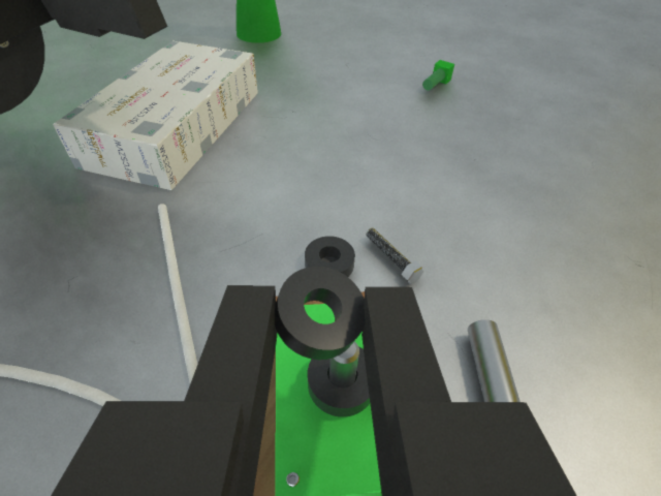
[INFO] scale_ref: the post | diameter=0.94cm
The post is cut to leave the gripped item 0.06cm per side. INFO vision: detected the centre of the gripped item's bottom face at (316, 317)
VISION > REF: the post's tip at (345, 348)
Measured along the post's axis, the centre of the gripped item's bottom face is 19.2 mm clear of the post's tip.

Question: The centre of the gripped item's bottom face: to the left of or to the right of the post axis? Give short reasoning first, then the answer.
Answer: Bottom at (316, 317), post at (345, 348)
Gap along the axis ≈ 19.2 mm
Pushed straight on, it lands at (316, 351)
Its miss has a component of 28.4 px left
Scale that way ≈ 3.14 px/mm
Offset = 28.4 / 3.14 = 9.0 mm
Answer: Left
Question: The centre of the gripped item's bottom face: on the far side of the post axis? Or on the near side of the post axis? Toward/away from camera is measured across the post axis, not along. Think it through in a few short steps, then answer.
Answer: Bottom at (316, 317), post at (345, 348)
Gap along the axis ≈ 19.2 mm
Pushed straight on, it lands at (316, 351)
Its miss has a component of 4.7 px to the near side
Scale that way ≈ 2.82 px/mm
Offset = 4.7 / 2.82 = 1.7 mm
Answer: Near side
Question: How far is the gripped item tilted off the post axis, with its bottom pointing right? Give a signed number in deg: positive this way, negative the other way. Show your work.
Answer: Bottom at (316, 317)
10 mm back along its center line: (325, 301)
If it were straight, that would be at (316, 296)
The difference has a component of 9.3 px right
At about 3.76 px/mm, that's 9.3 / 3.76 = 2.5 mm
Its back end leans asin(2.5 / 10) = 14° that way, so its bottom points left
Answer: -14
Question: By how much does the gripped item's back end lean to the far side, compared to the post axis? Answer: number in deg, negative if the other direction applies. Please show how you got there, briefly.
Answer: Bottom at (316, 317)
10 mm back along its center line: (325, 301)
If it were straight, that would be at (316, 296)
The difference has a component of 3.7 px to the near side
At about 3.08 px/mm, that's 3.7 / 3.08 = 1.2 mm
Its back end leans asin(1.2 / 10) = 7° that way, so its bottom points to the far side
Answer: -7
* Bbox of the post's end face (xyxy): [334, 338, 356, 358]
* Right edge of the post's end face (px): (356, 349)
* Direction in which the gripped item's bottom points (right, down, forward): [-0.27, 0.55, 0.79]
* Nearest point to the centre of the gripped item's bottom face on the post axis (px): (348, 314)
